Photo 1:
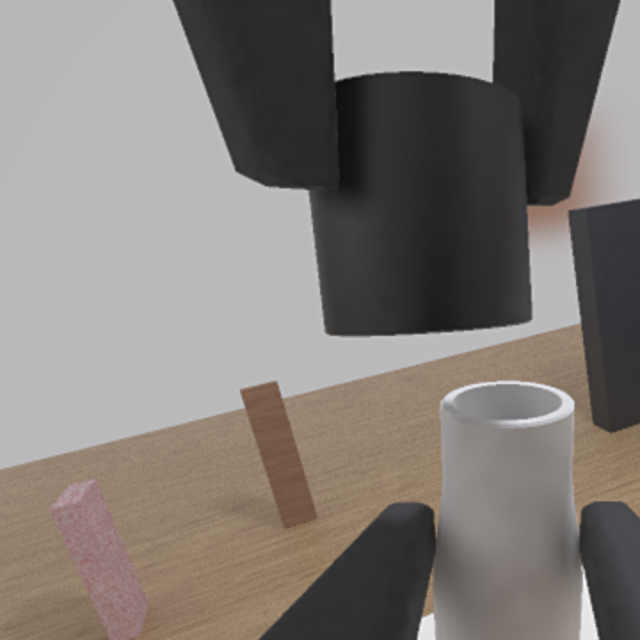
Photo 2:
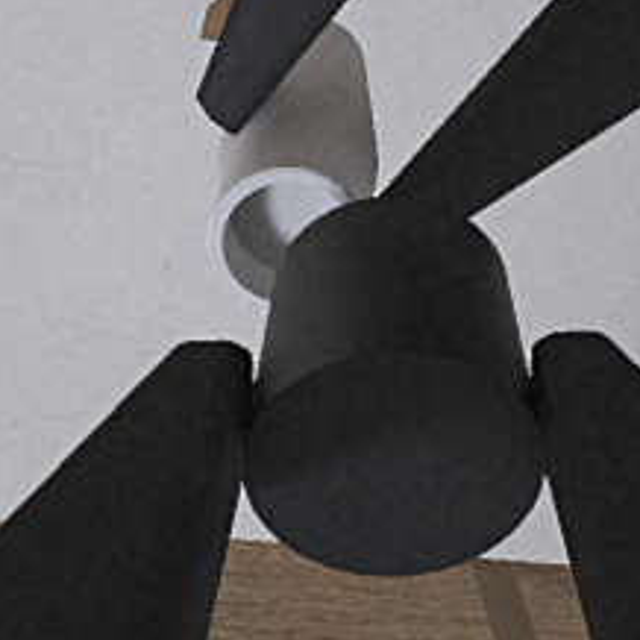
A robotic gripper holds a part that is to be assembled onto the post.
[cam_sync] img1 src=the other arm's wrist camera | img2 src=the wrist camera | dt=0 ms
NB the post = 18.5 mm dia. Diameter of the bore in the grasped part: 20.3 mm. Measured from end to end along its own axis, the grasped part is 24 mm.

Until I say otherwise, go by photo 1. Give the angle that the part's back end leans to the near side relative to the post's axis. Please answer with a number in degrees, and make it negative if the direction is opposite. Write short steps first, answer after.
If it were straight, the part would be seen about 78° from end-on
It's seen about 87° from end-on
Its back end leans 87 - 78 = 9° to the far side, so its leading end points to the near side
Answer: -9

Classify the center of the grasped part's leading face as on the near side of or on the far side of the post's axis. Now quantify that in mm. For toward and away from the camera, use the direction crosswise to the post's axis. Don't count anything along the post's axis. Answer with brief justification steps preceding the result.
Photo 1: leading end at (431, 326), post at (507, 400)
Photo 2: leading end at (391, 296), post at (289, 244)
Let g be the gap along the axis, d the offset away from photo 1's camera, and s the offset to the right in photo 1
s ≈ -9.5 mm
In photo 1 it looks 8.9 mm out along the axis: 0.94 g + 0.33 d + 0.02 s = 8.9
In photo 2 it looks 4.4 mm out along the axis: 0.41 g + 0.8 d - 0.43 s = 4.4
Solving: g = 11.6 mm, d = -5.6 mm
Answer: 5.6 mm to the near side

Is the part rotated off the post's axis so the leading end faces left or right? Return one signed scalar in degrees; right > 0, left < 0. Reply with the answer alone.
3

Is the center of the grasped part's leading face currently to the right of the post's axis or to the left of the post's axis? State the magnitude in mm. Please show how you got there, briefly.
Leading end at (431, 326), post at (507, 400)
Gap along the axis ≈ 11.6 mm
Pushed straight on, it lands at (435, 416)
Its miss has a component of 71.9 px left
Scale that way ≈ 7.58 px/mm
Offset = 71.9 / 7.58 = 9.5 mm
Answer: 9.5 mm left

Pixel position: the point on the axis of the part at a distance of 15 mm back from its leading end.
(420, 196)

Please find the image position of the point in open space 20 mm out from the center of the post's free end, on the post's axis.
(507, 251)

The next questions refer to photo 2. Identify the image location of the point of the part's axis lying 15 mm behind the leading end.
(393, 396)

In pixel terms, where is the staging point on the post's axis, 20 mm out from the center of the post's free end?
(279, 332)

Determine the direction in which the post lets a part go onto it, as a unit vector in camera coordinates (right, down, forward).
[-0.09, -0.32, 0.95]

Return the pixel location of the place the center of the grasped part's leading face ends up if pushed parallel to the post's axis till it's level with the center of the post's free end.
(385, 250)

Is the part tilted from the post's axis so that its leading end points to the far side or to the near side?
Near side
